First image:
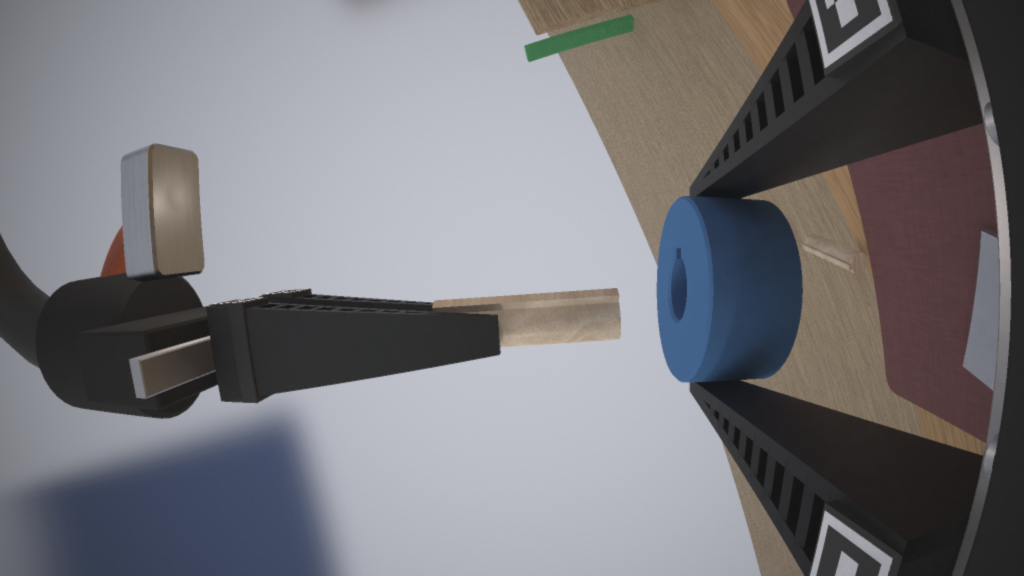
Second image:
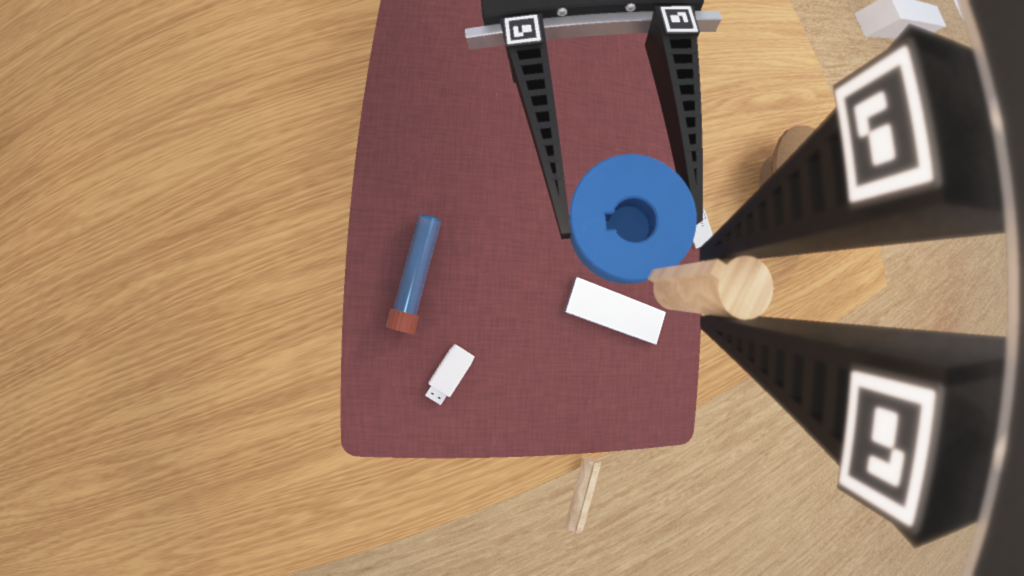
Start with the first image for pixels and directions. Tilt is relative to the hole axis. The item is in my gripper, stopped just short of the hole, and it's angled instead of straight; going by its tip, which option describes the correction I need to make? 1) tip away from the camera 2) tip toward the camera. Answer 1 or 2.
1
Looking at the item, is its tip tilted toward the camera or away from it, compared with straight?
toward
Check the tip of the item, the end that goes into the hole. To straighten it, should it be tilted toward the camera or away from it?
Away from it
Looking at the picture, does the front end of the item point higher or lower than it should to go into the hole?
higher
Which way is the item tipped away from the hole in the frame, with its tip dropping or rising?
rising
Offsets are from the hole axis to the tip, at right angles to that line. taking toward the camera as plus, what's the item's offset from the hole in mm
-30.4 mm
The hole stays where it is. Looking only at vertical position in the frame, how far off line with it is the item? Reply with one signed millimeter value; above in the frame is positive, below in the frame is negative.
-9.0 mm
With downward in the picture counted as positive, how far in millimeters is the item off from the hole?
+9.0 mm
